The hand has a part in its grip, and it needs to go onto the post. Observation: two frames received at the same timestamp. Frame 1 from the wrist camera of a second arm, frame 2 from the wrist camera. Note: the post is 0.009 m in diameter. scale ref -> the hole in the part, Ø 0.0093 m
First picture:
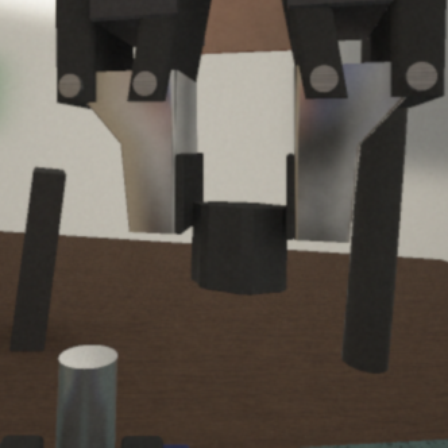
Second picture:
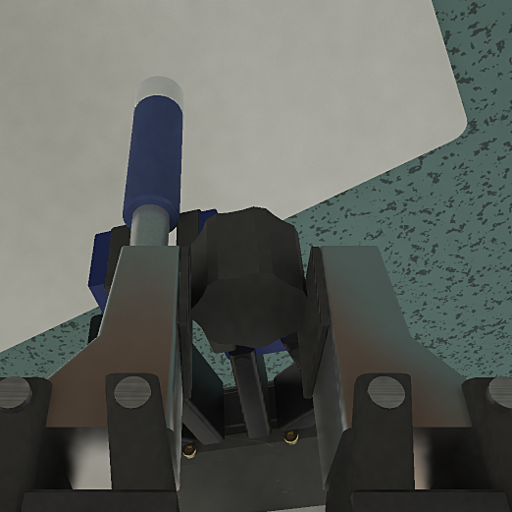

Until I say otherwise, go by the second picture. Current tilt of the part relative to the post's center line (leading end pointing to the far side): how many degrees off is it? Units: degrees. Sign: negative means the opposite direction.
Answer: 1
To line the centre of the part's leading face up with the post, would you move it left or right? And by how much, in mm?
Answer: 19 mm left
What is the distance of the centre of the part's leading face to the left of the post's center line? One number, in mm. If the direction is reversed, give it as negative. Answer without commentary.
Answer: -19
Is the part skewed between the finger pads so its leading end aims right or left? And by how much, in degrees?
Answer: 1° left
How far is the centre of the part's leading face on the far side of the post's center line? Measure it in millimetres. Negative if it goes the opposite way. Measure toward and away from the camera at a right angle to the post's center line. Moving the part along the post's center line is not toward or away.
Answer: -26
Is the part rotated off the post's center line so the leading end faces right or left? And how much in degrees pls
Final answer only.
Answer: 0°
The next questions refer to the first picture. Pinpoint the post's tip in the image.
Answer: [88, 356]
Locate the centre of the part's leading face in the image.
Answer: [239, 283]
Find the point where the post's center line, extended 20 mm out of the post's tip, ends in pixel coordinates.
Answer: [92, 225]
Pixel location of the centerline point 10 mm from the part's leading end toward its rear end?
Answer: [240, 231]
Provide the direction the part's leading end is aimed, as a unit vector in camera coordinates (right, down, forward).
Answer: [-0.04, 0.99, -0.10]
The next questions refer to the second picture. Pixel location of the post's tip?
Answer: [144, 307]
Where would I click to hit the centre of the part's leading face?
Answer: [245, 246]
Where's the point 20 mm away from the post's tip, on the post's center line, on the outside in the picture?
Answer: [138, 387]
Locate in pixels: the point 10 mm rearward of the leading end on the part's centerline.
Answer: [248, 288]
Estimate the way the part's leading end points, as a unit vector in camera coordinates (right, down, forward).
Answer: [-0.02, -0.75, 0.66]
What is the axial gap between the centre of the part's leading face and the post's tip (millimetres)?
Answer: 7
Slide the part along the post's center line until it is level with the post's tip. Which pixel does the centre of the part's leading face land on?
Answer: [243, 220]
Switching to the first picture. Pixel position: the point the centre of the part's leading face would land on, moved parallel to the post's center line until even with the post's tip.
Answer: [238, 318]
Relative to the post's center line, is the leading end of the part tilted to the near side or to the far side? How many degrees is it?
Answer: 1° to the near side
